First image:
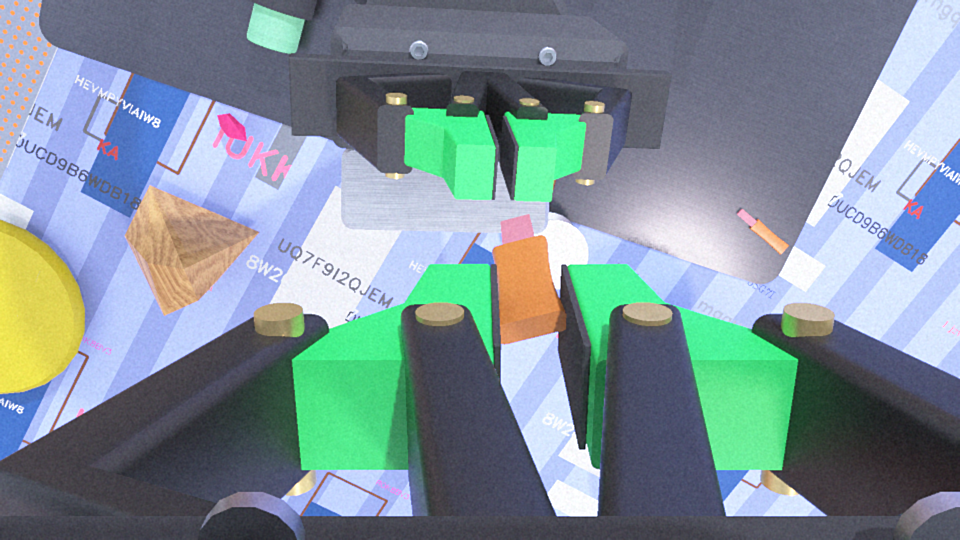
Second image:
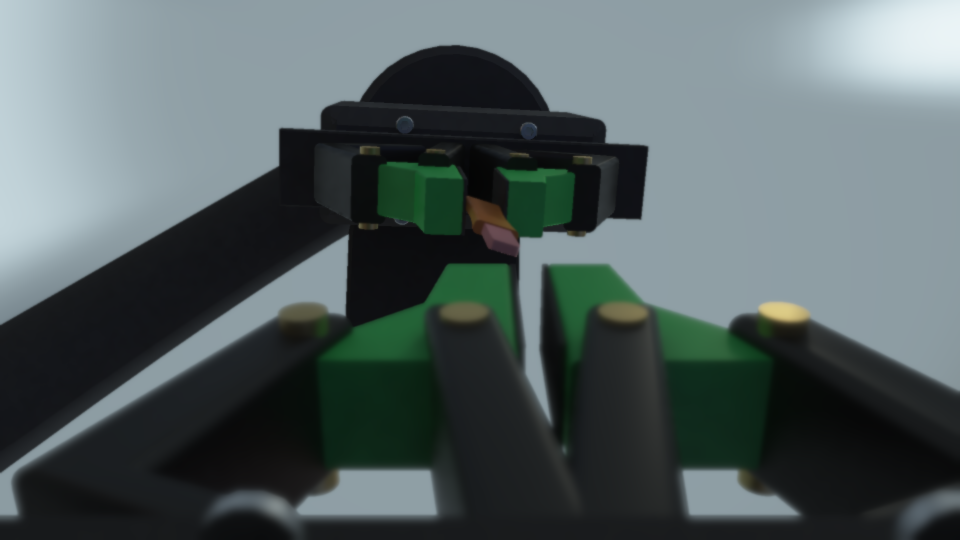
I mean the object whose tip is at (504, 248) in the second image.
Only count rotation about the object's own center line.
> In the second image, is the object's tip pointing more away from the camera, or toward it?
Toward
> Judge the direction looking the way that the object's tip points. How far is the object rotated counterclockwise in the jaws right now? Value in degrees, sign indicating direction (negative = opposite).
15.2
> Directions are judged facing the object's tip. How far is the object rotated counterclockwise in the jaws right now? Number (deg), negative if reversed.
-15.2
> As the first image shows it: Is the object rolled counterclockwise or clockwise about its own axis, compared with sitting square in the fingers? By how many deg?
Counterclockwise, 15.2°
